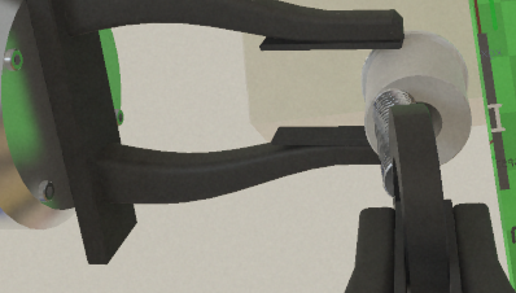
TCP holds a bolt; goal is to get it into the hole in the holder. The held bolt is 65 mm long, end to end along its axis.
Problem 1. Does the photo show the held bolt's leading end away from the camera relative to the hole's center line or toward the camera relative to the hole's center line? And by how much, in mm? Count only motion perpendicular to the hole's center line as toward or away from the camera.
Toward, 5.6 mm
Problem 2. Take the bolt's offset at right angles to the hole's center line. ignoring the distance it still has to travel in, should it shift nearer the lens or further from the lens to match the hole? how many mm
further from the lens, 5.6 mm
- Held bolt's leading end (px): (394, 107)
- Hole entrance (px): (418, 123)
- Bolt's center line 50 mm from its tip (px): (419, 229)
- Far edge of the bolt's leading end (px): (395, 127)
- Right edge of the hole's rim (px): (442, 122)
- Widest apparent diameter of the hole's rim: 48 px
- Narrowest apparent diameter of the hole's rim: 43 px
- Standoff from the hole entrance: 2.7 mm
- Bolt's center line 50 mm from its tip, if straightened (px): (396, 231)
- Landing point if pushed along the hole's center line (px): (394, 102)
